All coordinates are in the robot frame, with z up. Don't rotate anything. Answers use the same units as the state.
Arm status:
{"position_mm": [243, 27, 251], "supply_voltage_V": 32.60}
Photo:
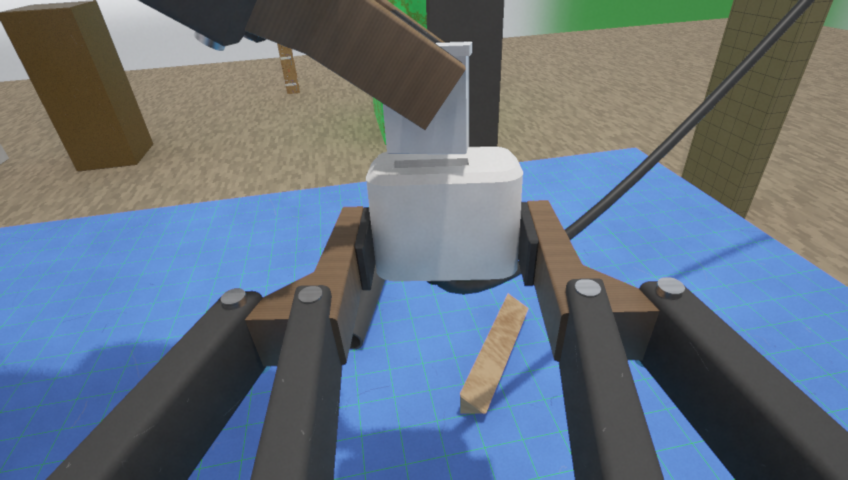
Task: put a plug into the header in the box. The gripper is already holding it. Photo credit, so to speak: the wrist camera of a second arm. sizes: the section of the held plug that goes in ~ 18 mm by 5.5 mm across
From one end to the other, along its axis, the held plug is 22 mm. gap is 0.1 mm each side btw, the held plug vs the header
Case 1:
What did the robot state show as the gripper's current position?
[243, 27, 251]
